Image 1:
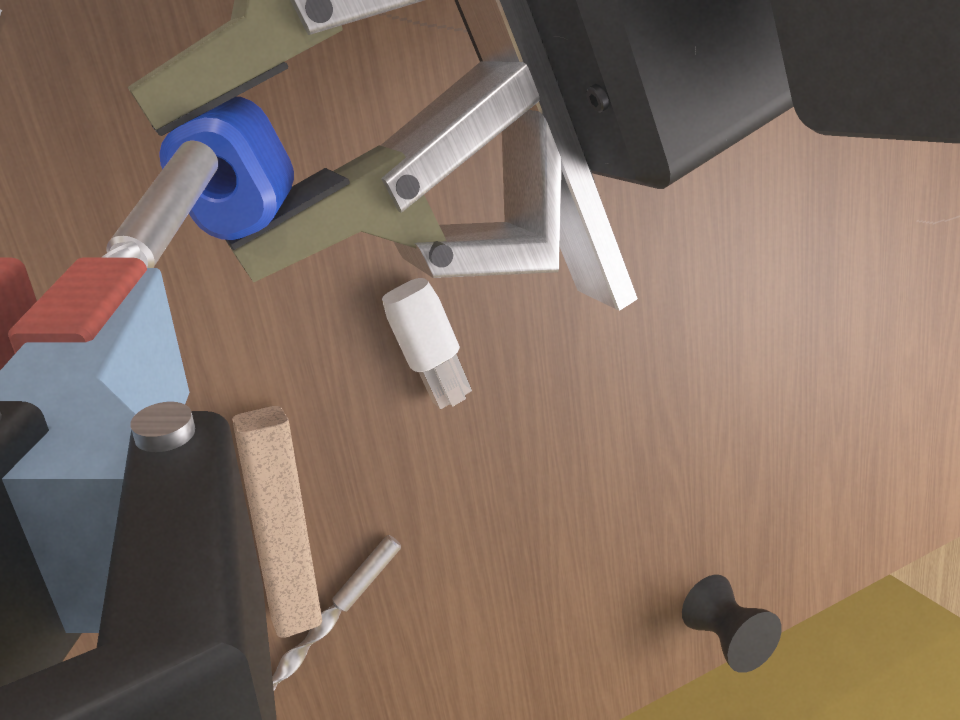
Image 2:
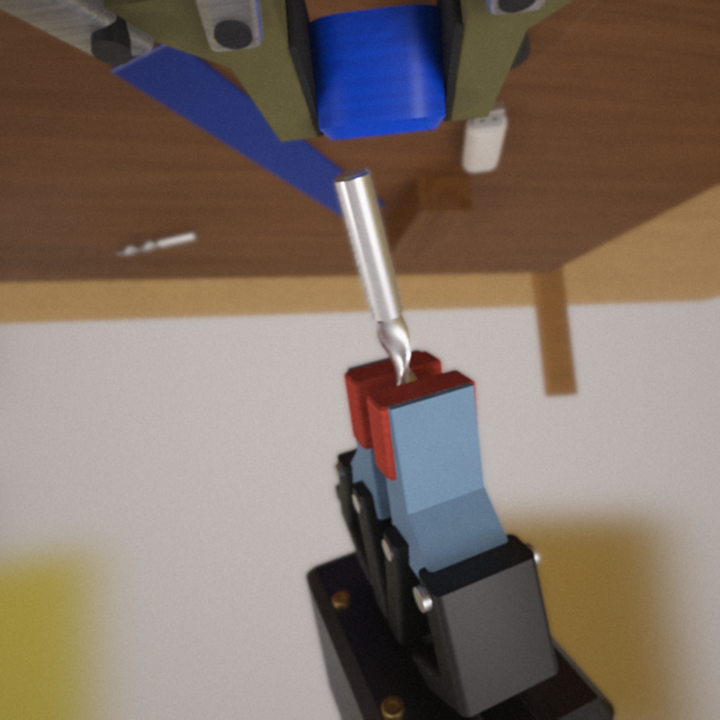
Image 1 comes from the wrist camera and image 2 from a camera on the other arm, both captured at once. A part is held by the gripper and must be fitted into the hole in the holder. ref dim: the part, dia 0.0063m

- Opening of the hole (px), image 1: (213, 178)
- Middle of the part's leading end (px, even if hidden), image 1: (199, 157)
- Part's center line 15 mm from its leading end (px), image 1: (164, 207)
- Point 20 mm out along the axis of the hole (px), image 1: (174, 223)
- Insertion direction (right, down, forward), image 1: [0.00, -0.51, 0.86]
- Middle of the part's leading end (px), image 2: (351, 172)
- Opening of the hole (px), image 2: (376, 135)
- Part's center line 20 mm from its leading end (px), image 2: (378, 280)
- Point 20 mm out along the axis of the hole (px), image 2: (386, 253)
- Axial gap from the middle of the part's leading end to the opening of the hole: 5.5 mm
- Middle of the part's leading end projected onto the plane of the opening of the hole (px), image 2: (347, 138)
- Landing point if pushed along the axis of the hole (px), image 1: (209, 147)
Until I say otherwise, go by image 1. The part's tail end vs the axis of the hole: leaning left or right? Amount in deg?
5 degrees left
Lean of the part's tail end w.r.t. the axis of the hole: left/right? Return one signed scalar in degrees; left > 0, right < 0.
+5
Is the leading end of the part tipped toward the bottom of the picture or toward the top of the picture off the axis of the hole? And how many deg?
11 degrees up
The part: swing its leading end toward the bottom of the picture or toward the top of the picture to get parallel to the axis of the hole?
Down
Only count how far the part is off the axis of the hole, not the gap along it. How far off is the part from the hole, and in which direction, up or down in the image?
5.3 mm up
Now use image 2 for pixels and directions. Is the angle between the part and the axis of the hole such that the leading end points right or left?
Left
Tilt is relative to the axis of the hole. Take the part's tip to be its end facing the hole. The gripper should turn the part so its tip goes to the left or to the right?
So the tip goes to the right.
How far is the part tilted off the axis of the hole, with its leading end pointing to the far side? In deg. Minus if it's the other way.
-8
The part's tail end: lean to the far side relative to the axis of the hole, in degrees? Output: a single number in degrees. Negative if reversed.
+8
